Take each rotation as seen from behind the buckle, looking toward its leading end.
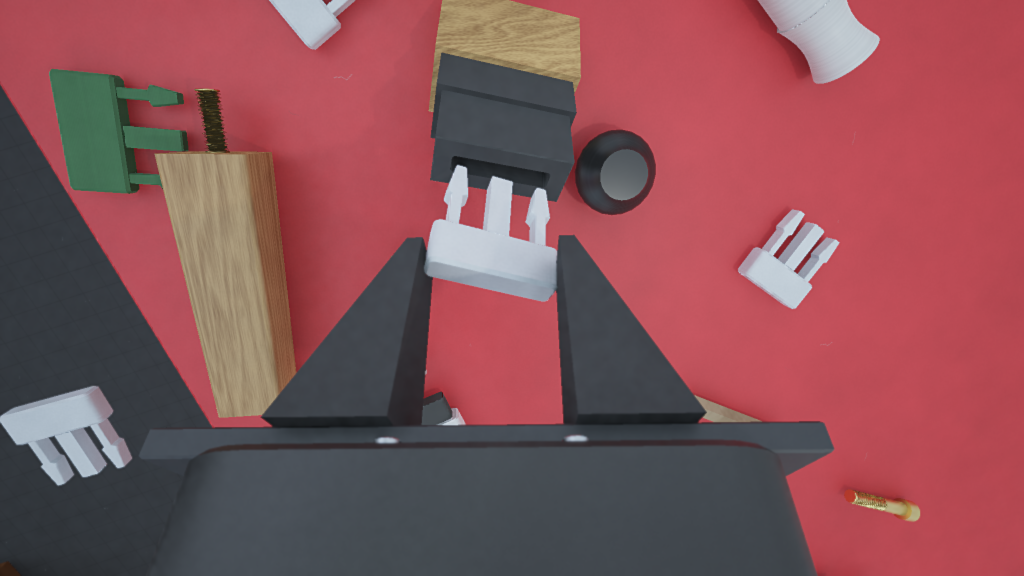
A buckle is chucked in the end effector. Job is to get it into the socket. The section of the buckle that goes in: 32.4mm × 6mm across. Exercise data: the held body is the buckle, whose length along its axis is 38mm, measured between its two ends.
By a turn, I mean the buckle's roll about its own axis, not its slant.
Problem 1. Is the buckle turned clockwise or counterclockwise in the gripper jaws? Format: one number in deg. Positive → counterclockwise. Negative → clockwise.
-19.6

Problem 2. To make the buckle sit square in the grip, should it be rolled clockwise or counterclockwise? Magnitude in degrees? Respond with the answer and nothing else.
19.6 deg counterclockwise

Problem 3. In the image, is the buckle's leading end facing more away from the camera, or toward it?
away
